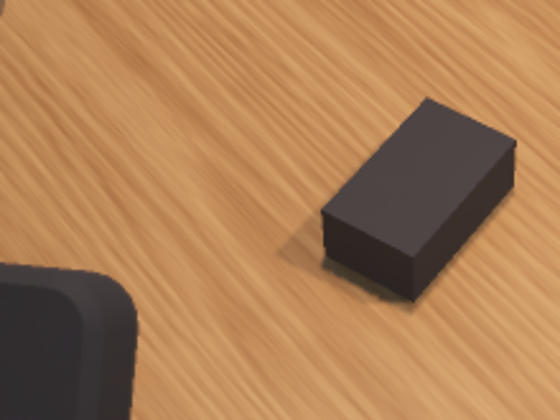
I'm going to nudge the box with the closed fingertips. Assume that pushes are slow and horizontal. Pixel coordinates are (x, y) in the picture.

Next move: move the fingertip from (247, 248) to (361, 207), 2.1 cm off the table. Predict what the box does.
It slides along with almost no turn.
